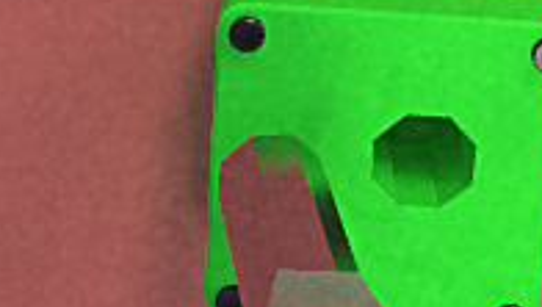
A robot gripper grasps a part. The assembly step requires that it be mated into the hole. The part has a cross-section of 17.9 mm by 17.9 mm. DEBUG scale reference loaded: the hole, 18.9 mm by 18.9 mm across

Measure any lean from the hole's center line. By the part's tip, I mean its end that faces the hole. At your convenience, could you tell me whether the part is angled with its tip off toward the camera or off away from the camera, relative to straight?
Toward
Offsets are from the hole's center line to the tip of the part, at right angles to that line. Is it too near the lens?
Yes
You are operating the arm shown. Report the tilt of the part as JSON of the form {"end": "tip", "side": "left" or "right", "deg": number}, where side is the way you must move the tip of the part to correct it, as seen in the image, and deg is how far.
{"end": "tip", "side": "right", "deg": 11}
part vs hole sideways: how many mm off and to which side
28 mm, left
